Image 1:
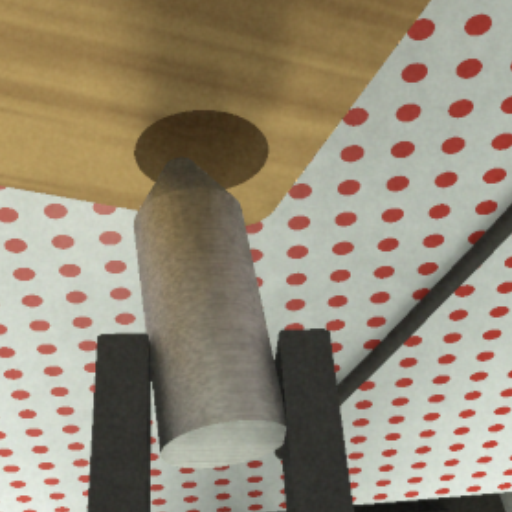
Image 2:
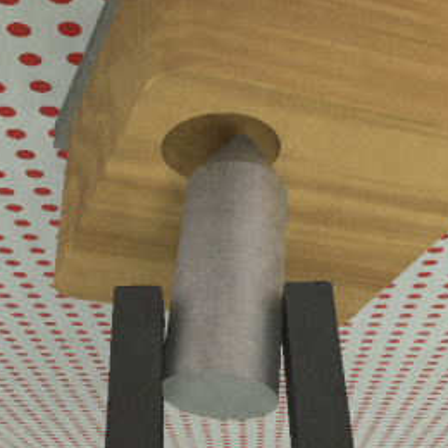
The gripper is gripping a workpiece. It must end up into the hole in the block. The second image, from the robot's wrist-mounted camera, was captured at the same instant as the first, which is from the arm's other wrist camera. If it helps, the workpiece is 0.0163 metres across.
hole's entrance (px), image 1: x=201, y=153
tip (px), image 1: x=179, y=165
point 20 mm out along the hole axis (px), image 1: x=205, y=267
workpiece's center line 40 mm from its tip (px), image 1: x=221, y=420
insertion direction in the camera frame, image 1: [-0.02, -0.74, 0.67]
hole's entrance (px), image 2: x=220, y=149
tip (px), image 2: x=241, y=143
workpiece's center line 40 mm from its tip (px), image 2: x=220, y=374
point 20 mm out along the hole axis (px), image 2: x=225, y=254
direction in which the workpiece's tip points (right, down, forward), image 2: [0.10, -0.72, 0.69]
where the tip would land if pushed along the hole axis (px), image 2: x=241, y=140
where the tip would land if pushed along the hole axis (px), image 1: x=179, y=163
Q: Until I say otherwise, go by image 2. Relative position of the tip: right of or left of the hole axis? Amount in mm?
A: right, 3.6 mm
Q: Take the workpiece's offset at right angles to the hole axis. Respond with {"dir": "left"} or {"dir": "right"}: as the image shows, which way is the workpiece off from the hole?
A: {"dir": "right"}
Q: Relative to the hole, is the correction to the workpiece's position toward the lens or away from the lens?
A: Away from the lens
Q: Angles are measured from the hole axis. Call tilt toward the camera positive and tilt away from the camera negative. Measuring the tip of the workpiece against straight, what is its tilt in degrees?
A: -2°
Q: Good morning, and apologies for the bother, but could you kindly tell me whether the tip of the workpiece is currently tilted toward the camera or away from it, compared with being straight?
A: Away
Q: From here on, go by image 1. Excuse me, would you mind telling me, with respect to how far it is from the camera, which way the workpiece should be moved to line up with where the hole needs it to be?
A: Nearer the camera
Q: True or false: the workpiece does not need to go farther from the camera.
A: True
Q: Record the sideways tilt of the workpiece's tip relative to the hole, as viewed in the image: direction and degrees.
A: Left, 7°
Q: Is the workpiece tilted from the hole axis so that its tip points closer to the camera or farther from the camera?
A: closer
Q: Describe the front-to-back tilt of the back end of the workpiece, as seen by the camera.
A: Leaning away from the camera
